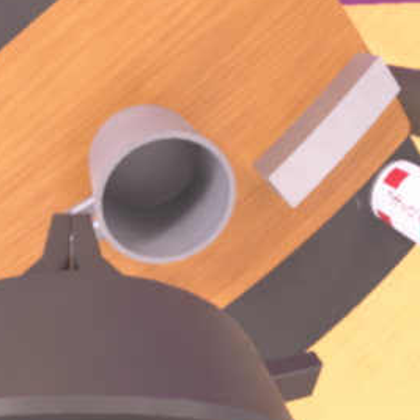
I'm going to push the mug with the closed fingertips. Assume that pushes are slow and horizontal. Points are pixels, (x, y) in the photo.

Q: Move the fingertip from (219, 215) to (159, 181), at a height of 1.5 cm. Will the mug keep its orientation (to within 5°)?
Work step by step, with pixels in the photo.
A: In the photo, it goes mostly left.
The center of mass is at (145, 179). Projected to the push's height, it's at (141, 170).
The push's line passes through the center of mass.
Pushing left, through the center of mass, slides it with almost no turn.
Answer: Yes
